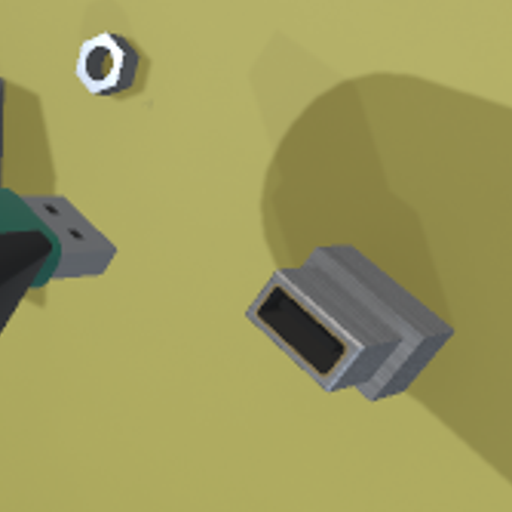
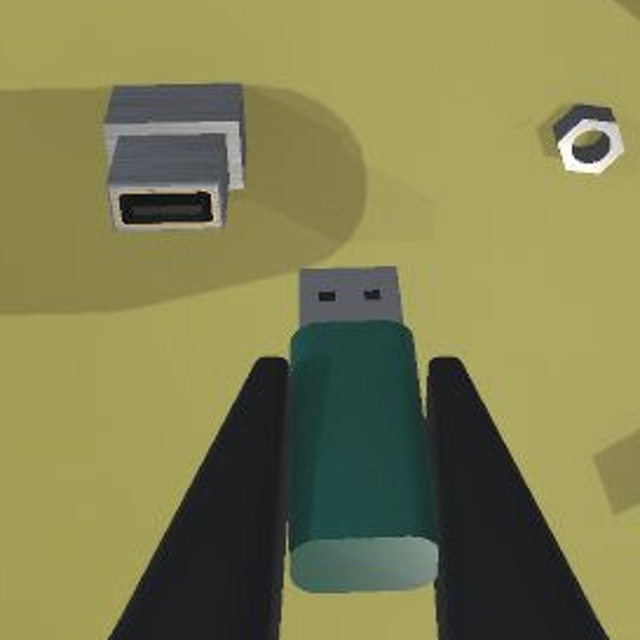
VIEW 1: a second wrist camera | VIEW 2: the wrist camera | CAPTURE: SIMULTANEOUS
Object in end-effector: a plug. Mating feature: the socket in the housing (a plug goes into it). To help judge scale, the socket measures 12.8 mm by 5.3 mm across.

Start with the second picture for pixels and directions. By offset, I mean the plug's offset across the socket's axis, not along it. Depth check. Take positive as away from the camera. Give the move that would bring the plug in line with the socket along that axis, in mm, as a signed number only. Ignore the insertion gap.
+5.3

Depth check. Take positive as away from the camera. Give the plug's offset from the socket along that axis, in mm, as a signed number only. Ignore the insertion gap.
-5.3

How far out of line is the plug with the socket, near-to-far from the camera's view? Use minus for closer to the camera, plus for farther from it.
-5.3 mm

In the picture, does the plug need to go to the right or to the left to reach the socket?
It needs to go to the left.

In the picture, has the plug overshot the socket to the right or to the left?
It has overshot to the right.

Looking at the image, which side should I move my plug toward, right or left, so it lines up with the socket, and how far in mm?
Left, 24.2 mm
